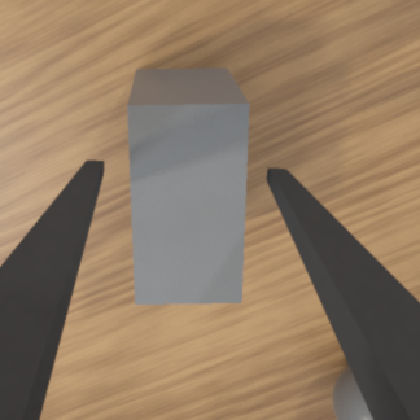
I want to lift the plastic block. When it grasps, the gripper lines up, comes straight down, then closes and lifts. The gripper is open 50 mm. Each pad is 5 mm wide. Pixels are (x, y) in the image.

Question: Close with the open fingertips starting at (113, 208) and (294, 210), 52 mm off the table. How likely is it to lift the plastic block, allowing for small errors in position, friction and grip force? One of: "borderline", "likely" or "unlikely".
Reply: unlikely
